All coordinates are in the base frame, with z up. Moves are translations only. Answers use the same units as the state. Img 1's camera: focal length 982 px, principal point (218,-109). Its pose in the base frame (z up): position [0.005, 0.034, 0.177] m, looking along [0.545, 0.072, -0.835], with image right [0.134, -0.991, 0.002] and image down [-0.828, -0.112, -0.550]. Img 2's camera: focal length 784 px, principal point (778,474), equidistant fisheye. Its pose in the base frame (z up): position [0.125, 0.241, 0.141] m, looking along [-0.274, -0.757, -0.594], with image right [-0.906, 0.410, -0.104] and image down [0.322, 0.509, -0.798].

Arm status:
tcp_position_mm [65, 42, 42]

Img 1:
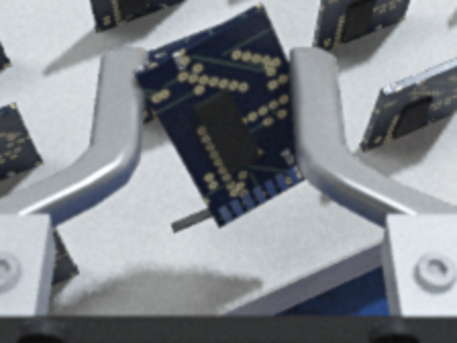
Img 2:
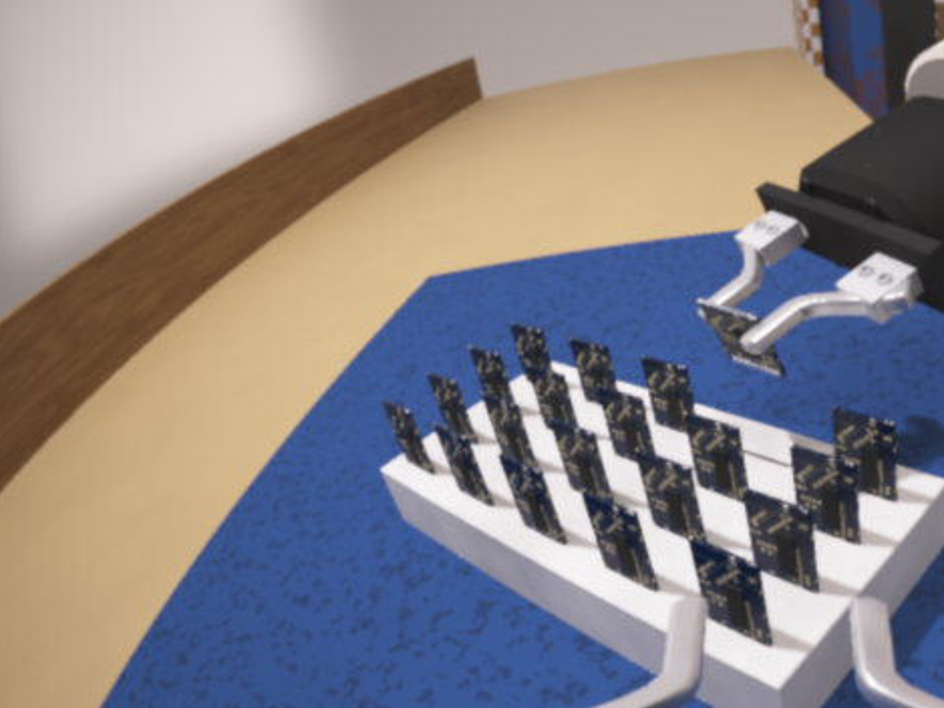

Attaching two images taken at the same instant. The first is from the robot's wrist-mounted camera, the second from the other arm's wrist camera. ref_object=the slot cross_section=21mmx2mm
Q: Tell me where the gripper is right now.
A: [65, 42, 42]
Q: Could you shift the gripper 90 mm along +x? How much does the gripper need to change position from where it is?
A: [90, 0, 0]
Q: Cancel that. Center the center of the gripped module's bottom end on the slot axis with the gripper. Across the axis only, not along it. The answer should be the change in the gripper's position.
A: [5, 9, 0]
